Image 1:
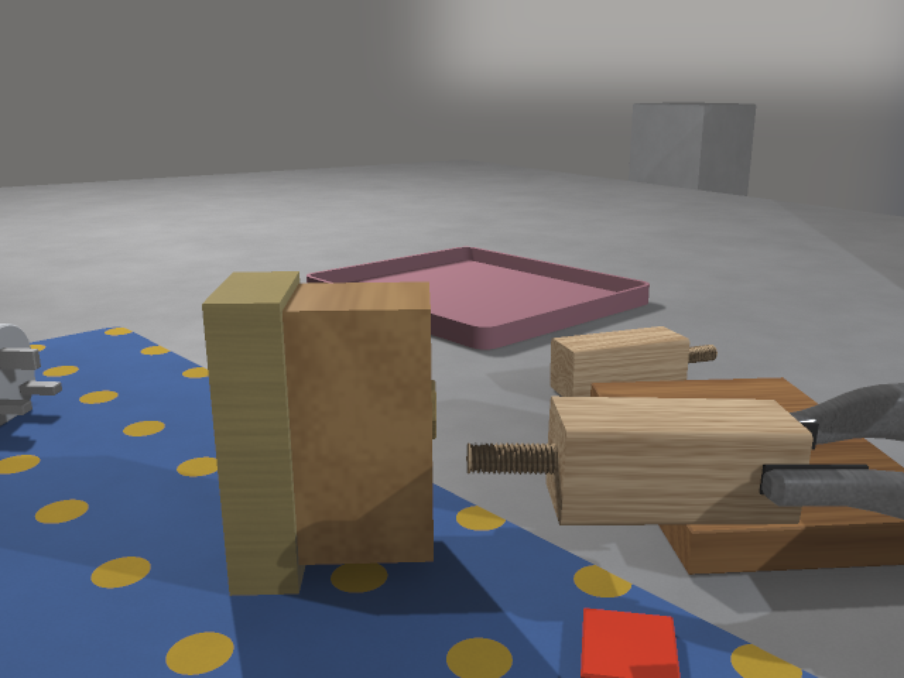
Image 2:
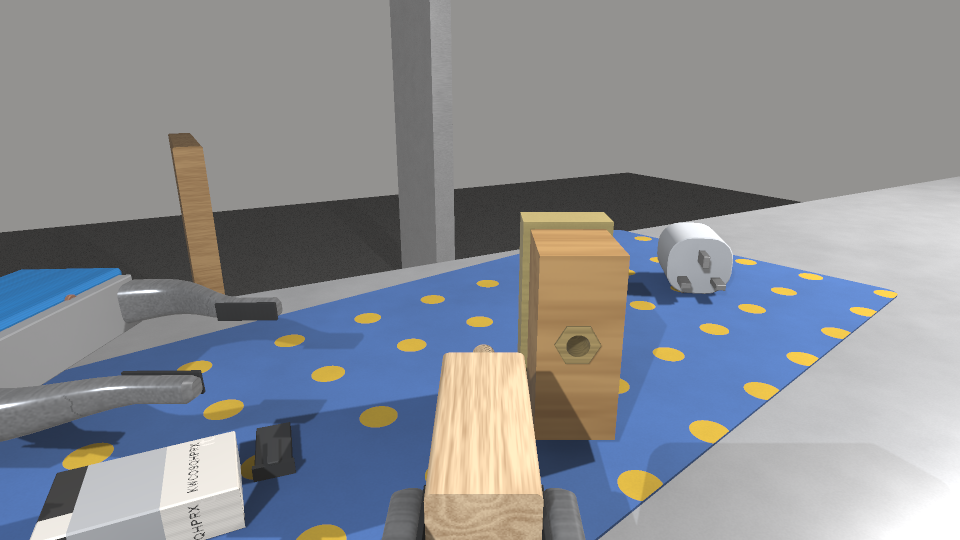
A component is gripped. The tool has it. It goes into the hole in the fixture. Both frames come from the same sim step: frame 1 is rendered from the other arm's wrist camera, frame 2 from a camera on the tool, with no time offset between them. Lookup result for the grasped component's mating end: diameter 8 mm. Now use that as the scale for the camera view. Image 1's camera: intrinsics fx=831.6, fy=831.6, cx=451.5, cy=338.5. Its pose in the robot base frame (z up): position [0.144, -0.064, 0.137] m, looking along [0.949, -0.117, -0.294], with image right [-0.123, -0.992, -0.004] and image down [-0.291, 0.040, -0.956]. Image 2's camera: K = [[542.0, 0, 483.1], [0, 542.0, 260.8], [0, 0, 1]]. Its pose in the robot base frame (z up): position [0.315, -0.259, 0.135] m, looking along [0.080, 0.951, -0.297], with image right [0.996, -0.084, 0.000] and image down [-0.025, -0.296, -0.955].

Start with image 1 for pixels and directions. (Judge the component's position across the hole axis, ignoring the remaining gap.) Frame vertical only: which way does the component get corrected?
Toward the top
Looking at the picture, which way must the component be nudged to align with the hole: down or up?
Up
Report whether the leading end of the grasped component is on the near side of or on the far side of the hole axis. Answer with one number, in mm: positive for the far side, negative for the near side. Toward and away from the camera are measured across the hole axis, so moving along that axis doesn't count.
-31
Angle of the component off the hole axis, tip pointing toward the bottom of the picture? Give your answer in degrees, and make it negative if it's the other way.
-1
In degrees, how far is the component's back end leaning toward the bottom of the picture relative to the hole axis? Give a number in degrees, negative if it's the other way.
1
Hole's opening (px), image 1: [436, 409]
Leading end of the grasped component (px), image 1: [467, 458]
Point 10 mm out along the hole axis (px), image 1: [471, 408]
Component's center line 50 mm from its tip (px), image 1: [668, 459]
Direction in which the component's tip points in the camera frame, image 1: [-1.00, -0.01, -0.04]
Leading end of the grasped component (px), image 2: [483, 353]
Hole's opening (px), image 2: [578, 346]
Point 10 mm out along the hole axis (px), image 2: [583, 359]
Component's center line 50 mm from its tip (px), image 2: [483, 447]
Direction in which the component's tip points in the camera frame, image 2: [0.00, -0.32, 0.95]
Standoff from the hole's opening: 7 mm
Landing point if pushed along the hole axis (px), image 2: [483, 345]
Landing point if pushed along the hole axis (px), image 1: [439, 458]
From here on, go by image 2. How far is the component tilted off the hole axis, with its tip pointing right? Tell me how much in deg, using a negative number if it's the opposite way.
0
